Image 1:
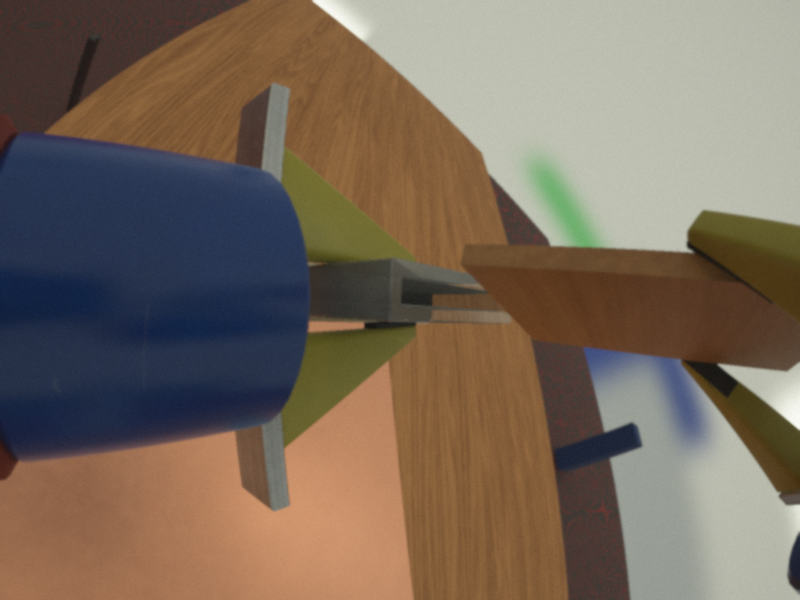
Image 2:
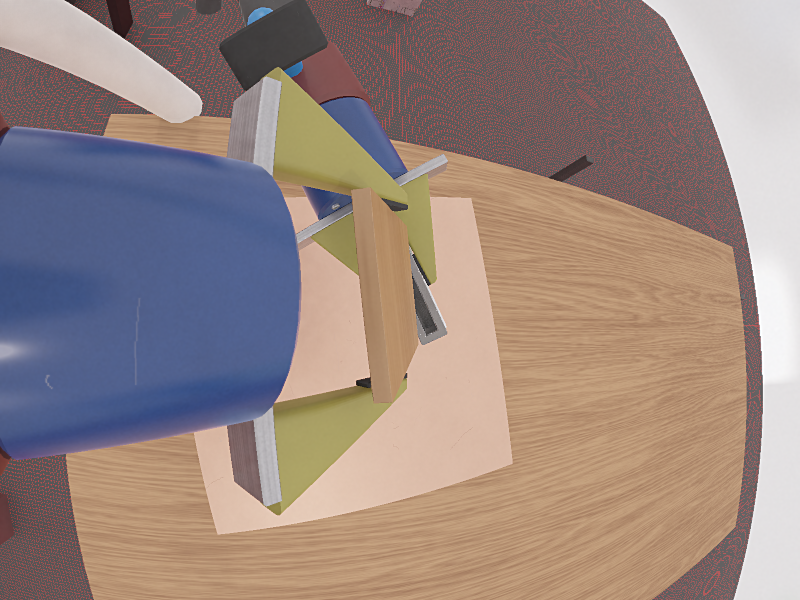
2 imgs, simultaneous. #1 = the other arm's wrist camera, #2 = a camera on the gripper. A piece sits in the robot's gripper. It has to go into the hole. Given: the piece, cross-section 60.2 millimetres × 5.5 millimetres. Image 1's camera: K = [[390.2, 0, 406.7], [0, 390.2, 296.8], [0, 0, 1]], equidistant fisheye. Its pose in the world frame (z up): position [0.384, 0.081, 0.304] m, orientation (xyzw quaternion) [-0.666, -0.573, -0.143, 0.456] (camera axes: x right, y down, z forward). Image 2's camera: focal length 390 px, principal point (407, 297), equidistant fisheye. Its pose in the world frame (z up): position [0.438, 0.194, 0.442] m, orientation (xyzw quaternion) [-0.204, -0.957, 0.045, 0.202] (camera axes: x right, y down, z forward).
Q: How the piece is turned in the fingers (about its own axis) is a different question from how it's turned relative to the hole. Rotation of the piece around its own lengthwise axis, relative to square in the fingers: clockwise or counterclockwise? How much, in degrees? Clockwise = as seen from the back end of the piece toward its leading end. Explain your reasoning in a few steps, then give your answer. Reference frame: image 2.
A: Across its leading end, its midline runs from (401, 226) to (413, 344)
Square in the fingers, that would run from (407, 226) to (407, 344)
So it's rolled about 6° counterclockwise
Answer: 6° counterclockwise

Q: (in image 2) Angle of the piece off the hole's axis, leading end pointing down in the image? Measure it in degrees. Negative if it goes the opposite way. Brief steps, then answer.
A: Leading end at (407, 285)
50 mm back along its center line: (393, 290)
If it were straight, that would be at (402, 283)
The difference has a component of 6.3 px down in the image
At about 2.64 px/mm, that's 6.3 / 2.64 = 2.4 mm
Its back end leans asin(2.4 / 50) = 3° that way, so its leading end points up in the image
Answer: -3

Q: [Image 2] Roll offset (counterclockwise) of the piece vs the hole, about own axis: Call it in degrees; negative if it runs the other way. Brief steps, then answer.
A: Across its leading end, its midline runs from (401, 226) to (413, 344)
Matched to the hole, that would run from (382, 232) to (432, 339)
So it's rolled about 19° clockwise
Answer: -19

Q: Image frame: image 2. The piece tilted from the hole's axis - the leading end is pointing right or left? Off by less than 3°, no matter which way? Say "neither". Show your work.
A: Leading end at (407, 285)
50 mm back along its center line: (393, 290)
If it were straight, that would be at (402, 283)
The difference has a component of 8.7 px left
At about 2.63 px/mm, that's 8.7 / 2.63 = 3.3 mm
Its back end leans asin(3.3 / 50) = 4° that way, so its leading end points right
Answer: Right

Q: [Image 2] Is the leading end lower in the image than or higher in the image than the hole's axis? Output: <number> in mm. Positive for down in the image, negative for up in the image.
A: 2.7

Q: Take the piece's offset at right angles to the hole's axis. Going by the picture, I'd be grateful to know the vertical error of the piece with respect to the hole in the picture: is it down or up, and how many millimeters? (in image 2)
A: Down, 2.7 mm
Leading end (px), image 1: (506, 301)
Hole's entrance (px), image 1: (466, 298)
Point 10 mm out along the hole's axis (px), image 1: (494, 298)
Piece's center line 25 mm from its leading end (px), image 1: (587, 309)
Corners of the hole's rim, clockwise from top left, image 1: (403, 277), (507, 294), (506, 311), (402, 303)
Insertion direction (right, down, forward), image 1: [-0.77, 0.00, 0.63]
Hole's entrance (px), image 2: (408, 281)
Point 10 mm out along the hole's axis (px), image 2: (407, 280)
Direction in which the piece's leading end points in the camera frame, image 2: [0.11, -0.06, 0.99]
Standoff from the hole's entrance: 12.7 mm
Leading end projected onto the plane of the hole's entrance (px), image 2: (408, 286)
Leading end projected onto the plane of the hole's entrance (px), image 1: (470, 301)

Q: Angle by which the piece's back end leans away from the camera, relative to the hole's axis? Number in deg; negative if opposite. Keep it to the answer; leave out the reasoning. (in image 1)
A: 1
